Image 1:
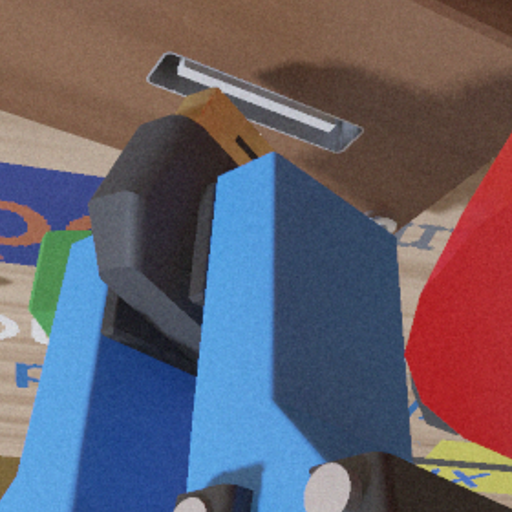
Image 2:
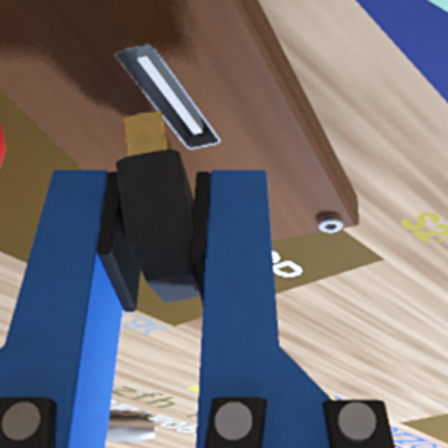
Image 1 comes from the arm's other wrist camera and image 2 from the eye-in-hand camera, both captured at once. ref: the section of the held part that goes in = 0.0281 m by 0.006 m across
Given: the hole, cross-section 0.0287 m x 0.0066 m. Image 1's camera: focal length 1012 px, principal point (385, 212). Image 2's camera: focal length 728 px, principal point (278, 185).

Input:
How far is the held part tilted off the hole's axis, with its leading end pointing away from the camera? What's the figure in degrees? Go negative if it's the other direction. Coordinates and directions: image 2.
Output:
-14
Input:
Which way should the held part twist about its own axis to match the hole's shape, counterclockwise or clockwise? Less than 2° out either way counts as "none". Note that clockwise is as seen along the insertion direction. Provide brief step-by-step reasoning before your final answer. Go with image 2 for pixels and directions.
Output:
Across its leading end, its midline runs from (135, 147) to (170, 141)
Matched to the hole, that would run from (137, 149) to (169, 139)
So it's rolled about 20° clockwise
Final answer: counterclockwise
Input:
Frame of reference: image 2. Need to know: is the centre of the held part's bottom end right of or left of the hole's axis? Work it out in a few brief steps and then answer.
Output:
Leading end at (153, 144), hole at (171, 101)
Gap along the axis ≈ 10.5 mm
Pushed straight in, it lands at (159, 97)
Its miss has a component of 12.8 px left
Scale that way ≈ 5.63 px/mm
Offset = 12.8 / 5.63 = 2.3 mm
Final answer: left
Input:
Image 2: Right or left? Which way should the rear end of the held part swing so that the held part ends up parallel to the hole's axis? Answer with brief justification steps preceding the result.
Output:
Leading end at (153, 144)
20 mm back along its center line: (171, 257)
If it were straight, that would be at (141, 247)
The difference has a component of 31.6 px right
At about 6.32 px/mm, that's 31.6 / 6.32 = 5.0 mm
Its rear end leans asin(5.0 / 20) = 14° that way, so its leading end points left
Final answer: left
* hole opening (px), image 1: (259, 105)
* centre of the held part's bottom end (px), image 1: (272, 169)
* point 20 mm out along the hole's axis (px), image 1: (249, 236)
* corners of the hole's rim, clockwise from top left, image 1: (167, 51), (364, 129), (338, 152), (146, 80)
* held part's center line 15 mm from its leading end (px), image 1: (223, 261)
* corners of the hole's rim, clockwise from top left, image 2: (114, 53), (149, 44), (220, 141), (189, 148)
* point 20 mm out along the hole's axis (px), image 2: (161, 195)
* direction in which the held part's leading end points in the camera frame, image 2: [-0.20, -0.94, 0.28]
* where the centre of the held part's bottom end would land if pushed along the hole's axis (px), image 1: (276, 104)
